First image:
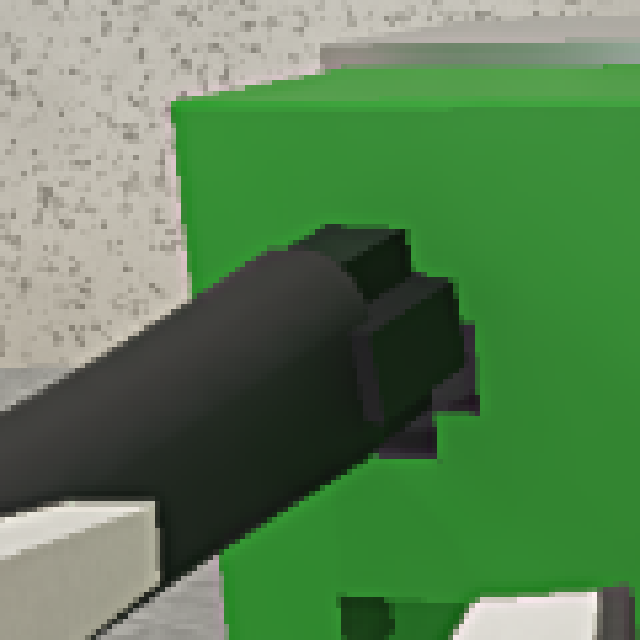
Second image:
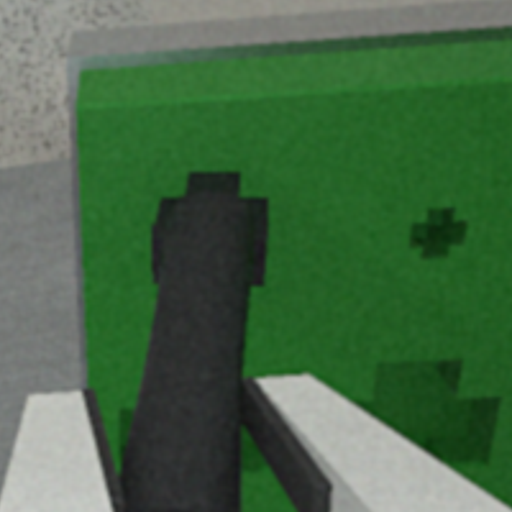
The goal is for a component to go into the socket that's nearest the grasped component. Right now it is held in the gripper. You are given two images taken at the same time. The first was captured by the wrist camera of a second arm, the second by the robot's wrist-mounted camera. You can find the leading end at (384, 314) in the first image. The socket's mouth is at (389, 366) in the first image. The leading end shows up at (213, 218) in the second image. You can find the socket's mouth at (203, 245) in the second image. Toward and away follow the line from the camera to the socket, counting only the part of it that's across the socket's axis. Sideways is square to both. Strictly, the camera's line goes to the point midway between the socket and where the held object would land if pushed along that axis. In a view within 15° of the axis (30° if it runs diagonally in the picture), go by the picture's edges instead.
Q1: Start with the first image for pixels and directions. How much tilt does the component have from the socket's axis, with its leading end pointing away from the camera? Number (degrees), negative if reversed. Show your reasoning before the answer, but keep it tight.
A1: Leading end at (384, 314)
30 mm back along its center line: (184, 440)
If it were straight, that would be at (224, 384)
The difference has a component of 66.2 px further from the camera
At about 10.72 px/mm, that's 66.2 / 10.72 = 6.2 mm
Its back end leans asin(6.2 / 30) = 12° that way, so its leading end points nearer to the camera
Final answer: -12

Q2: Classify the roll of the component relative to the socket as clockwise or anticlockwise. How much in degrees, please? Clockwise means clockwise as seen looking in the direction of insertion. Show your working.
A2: Across its leading end, its midline runs from (370, 228) to (398, 397)
Matched to the socket, that would run from (370, 228) to (398, 397)
So it's rolled about 0°
Final answer: 0°

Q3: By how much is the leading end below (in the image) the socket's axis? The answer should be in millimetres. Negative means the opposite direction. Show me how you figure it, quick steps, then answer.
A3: Leading end at (384, 314), socket at (389, 366)
Gap along the axis ≈ 2.6 mm
Pushed straight in, it lands at (396, 309)
Its miss has a component of 48.8 px toward the top of the picture
Scale that way ≈ 10.98 px/mm
Offset = 48.8 / 10.98 = 4.4 mm
Final answer: -4.4

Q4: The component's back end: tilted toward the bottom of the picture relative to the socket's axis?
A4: yes
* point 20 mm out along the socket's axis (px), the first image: (290, 414)
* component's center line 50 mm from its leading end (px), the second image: (191, 402)
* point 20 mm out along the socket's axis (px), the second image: (217, 288)
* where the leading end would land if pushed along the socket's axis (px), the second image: (211, 214)

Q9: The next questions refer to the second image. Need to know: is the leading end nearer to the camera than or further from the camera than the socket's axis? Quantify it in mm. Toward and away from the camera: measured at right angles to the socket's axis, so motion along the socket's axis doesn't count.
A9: nearer, 4.7 mm

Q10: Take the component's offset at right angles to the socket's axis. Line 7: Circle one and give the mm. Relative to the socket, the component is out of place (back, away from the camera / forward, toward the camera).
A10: Forward, toward the camera, 4.7 mm

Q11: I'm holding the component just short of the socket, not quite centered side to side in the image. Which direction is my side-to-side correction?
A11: Leftward.

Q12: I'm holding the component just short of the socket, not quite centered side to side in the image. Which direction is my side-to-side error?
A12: Rightward.
